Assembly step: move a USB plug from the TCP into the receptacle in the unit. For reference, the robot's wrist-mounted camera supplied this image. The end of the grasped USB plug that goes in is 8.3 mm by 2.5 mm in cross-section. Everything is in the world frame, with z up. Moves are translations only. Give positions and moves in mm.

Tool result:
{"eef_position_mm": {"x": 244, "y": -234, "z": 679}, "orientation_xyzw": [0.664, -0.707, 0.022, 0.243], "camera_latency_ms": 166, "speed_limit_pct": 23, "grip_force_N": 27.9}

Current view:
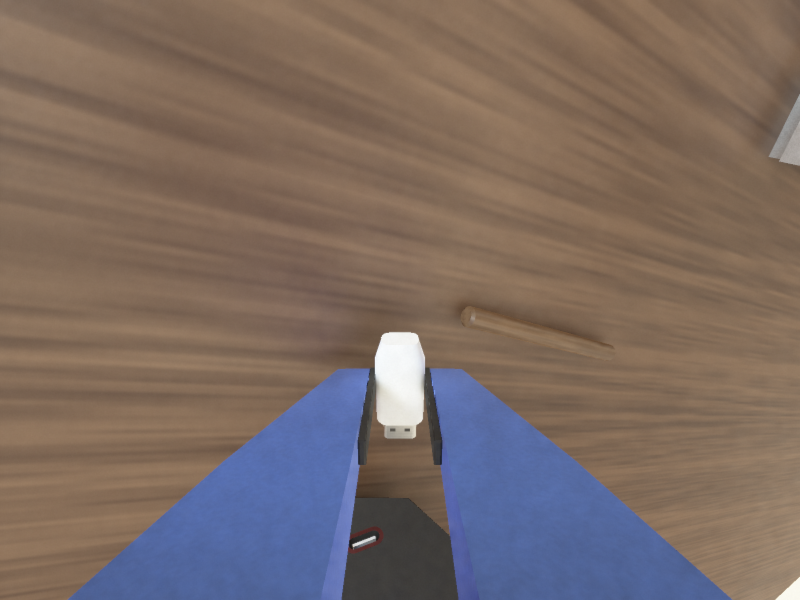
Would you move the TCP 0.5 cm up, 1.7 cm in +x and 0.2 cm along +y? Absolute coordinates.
{"x": 261, "y": -232, "z": 684}
